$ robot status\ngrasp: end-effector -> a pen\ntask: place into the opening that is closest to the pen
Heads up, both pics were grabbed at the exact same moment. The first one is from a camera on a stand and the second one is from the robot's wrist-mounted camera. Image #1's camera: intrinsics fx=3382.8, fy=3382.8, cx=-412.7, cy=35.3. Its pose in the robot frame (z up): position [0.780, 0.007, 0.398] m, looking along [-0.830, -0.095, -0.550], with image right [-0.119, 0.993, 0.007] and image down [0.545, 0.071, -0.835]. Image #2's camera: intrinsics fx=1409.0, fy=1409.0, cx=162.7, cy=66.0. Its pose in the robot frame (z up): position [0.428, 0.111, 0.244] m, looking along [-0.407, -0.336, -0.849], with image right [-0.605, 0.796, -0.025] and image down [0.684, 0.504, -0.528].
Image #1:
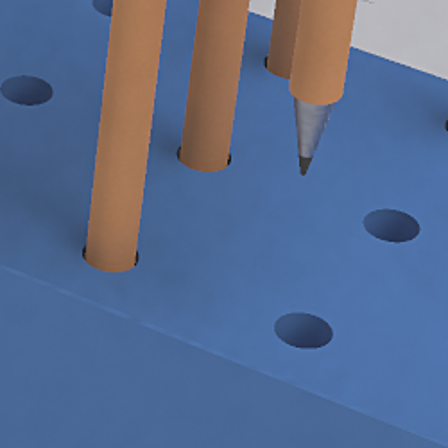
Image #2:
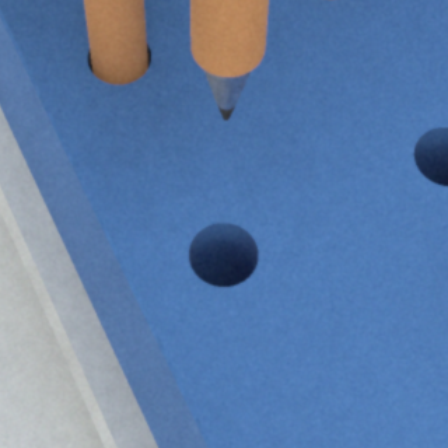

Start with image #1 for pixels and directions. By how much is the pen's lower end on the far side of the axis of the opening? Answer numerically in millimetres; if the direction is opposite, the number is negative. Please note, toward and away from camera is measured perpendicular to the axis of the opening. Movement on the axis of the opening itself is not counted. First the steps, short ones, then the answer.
Image #1: leading end at (303, 173), opening at (303, 330)
Image #2: leading end at (226, 117), opening at (223, 254)
Let g be the gap along the axis, d the offset away from image #1's camera, and s the offset to the right in image #1
s ≈ -3.5 mm
In image #1 it looks 22.9 mm out along the axis: 0.8 g + 0.61 d = 22.9
In image #2 it looks -0.1 mm across the axis (right is positive): 0.68 d + 0.73 s = -0.1
Solving: g = 25.9 mm, d = 3.6 mm
So: 3.6
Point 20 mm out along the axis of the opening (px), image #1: (320, 224)
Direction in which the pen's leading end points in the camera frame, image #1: [-0.01, 0.84, 0.55]
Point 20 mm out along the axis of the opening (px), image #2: (225, 182)
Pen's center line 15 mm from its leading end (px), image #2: (228, 45)
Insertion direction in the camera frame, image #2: [0.02, 0.53, 0.85]
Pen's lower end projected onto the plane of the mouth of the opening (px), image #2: (223, 218)
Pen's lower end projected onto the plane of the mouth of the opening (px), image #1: (282, 312)
